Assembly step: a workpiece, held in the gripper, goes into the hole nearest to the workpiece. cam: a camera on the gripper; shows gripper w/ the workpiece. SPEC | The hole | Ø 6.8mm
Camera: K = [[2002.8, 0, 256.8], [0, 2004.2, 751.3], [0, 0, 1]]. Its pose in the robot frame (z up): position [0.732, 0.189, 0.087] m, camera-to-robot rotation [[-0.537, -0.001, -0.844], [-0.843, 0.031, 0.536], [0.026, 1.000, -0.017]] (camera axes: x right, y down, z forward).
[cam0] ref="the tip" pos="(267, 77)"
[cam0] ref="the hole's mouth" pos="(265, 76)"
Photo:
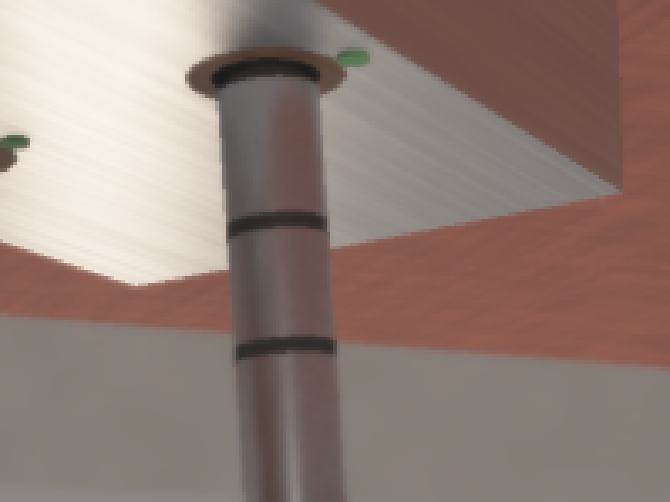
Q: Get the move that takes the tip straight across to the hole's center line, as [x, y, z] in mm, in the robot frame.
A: [-0.5, 0.4, 0.0]
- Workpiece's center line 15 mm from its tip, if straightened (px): (273, 320)
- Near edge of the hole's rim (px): (265, 57)

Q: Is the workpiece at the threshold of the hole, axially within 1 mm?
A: Yes

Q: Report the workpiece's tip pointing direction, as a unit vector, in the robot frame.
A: [0.05, 0.01, -1.00]

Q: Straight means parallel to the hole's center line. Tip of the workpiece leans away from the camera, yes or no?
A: No

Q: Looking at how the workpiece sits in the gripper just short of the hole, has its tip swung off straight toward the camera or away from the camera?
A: Its tip has swung 2° toward the camera.
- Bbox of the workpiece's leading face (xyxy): [231, 65, 302, 89]

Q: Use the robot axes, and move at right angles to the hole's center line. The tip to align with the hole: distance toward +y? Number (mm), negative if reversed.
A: 0
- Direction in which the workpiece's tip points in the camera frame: [-0.07, -1.00, -0.02]
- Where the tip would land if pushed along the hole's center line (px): (266, 73)

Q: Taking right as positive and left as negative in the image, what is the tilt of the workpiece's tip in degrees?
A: -2°
